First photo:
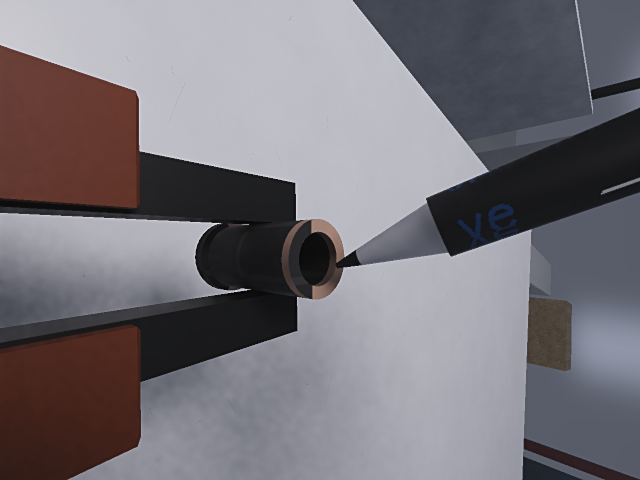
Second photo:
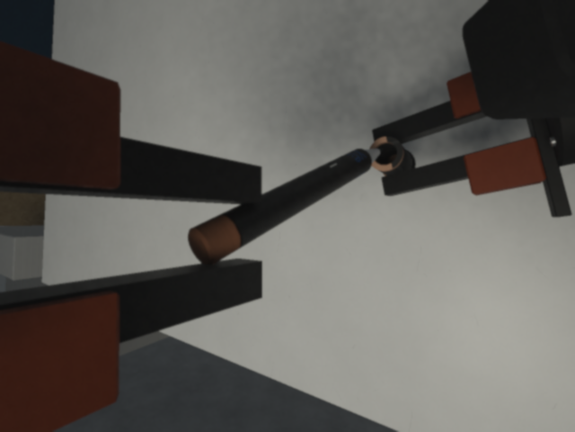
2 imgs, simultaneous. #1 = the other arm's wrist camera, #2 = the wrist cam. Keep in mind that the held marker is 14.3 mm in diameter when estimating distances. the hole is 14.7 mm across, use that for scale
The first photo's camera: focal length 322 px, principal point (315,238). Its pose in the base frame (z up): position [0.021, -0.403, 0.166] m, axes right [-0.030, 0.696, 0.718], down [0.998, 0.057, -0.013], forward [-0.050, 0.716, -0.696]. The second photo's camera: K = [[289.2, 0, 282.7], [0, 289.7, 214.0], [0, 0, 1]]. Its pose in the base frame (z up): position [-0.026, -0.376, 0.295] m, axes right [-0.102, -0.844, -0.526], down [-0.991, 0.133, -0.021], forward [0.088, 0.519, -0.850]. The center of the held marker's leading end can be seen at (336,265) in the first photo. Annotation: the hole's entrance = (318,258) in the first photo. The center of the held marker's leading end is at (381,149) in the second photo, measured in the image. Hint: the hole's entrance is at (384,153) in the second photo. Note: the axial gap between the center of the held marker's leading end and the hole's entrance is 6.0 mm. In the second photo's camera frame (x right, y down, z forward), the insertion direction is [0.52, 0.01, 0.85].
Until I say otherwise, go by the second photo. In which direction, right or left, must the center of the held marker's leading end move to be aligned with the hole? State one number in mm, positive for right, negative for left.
1
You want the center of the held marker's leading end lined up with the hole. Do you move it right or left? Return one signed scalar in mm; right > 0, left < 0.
1
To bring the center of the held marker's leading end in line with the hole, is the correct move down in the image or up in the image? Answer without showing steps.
down
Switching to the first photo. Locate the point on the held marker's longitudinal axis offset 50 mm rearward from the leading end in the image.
(559,180)
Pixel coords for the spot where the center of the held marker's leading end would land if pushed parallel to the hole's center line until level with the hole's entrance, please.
(319,264)
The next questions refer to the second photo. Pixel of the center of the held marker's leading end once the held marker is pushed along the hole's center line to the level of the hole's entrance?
(383,151)
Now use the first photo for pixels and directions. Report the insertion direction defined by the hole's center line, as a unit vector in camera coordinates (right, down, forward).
[-0.72, 0.02, 0.70]
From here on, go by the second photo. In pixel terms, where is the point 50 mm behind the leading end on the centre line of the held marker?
(336,173)
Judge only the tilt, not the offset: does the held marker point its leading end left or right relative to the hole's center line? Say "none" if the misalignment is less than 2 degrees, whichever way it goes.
right
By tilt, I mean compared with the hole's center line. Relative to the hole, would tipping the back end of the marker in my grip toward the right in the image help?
Yes
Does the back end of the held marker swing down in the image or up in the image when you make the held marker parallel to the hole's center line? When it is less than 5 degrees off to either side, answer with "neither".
up
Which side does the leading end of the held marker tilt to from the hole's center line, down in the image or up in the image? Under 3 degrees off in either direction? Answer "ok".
up
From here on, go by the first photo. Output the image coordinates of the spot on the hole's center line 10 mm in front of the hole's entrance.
(348,259)
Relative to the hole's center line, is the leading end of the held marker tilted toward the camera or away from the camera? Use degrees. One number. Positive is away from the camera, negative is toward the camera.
-18
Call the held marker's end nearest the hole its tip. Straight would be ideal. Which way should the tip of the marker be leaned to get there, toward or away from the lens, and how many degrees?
Away from the lens, 18°
